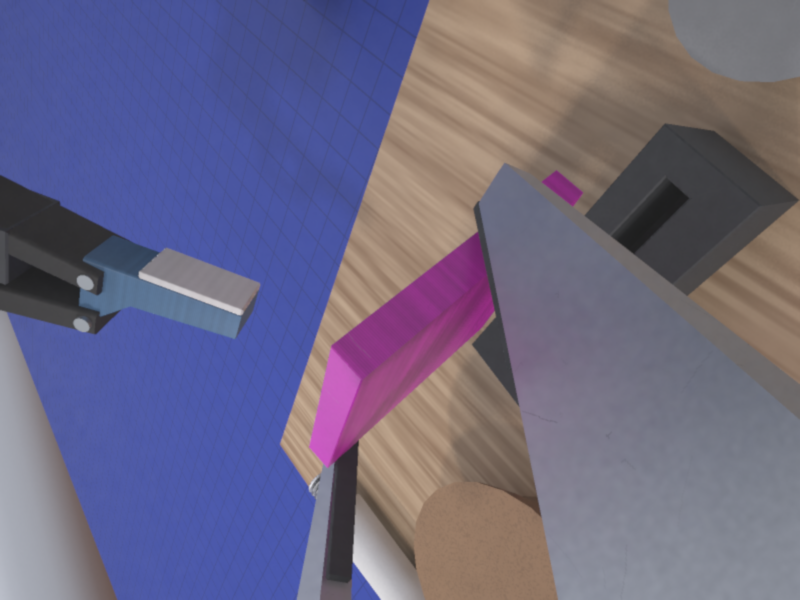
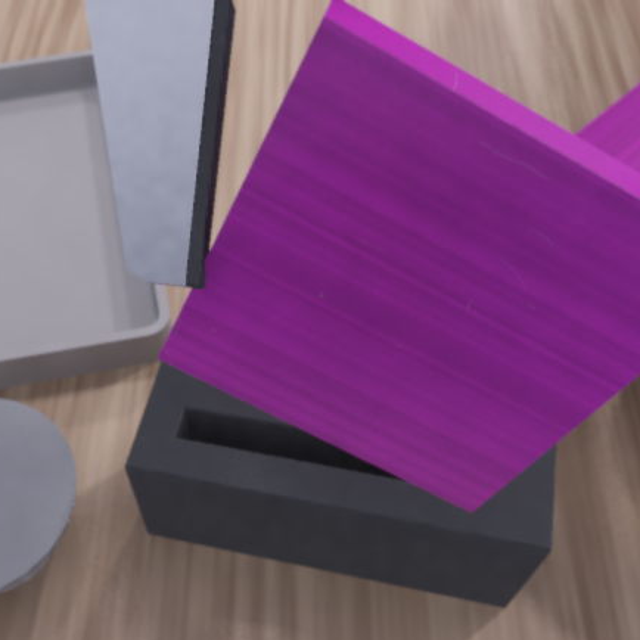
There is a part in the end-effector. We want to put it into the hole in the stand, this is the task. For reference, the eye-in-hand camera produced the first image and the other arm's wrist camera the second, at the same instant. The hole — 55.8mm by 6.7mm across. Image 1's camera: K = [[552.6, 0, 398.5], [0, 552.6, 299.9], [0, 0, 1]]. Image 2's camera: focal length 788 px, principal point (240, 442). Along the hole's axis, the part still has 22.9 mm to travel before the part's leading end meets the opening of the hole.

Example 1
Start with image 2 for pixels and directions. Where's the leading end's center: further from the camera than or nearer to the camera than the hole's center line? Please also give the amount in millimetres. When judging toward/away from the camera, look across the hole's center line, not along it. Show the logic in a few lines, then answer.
Image 2: leading end at (322, 424), hole at (322, 448)
Image 1: leading end at (513, 263), hole at (590, 276)
Let g be the gap along the axis, d the offset away from image 2's camera, and s the offset to the right in image 2
s ≈ -0.3 mm
In image 2 it looks 3.7 mm out along the axis: 0.49 g + 0.87 d = 3.7
In image 1 it looks 14.8 mm out along the axis: 0.47 g - 0.5 d + 0.73 s = 14.8
Solving: g = 22.8 mm, d = -8.6 mm
=> Nearer, 8.6 mm
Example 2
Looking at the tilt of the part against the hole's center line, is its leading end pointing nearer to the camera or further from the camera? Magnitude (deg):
Nearer, 11°
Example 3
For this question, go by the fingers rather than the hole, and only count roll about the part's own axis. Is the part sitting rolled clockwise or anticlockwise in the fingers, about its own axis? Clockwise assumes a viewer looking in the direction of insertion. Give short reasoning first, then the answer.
Across its leading end, its midline runs from (163, 345) to (471, 498)
Square in the fingers, that would run from (160, 353) to (471, 490)
So it's rolled about 3° clockwise
=> Clockwise
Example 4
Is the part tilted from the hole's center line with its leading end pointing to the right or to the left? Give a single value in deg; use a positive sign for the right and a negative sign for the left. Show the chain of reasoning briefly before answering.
Leading end at (322, 424)
50 mm back along its center line: (530, 165)
If it were straight, that would be at (347, 173)
The difference has a component of 190.4 px to the right
At about 9.5 px/mm, that's 190.4 / 9.5 = 20.0 mm
Its rear end leans asin(20.0 / 50) = 24° that way, so its leading end points to the left
=> -24
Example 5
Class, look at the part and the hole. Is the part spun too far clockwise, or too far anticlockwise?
clockwise
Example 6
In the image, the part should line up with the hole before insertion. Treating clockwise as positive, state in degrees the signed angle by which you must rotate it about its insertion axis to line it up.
-3°
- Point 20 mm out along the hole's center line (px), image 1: (546, 288)
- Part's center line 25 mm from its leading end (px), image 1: (437, 327)
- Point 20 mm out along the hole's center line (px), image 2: (328, 389)
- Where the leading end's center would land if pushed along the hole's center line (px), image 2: (316, 489)
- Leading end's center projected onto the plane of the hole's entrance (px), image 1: (565, 252)
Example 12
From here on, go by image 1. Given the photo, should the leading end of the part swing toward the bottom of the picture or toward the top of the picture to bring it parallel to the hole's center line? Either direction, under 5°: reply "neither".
Down
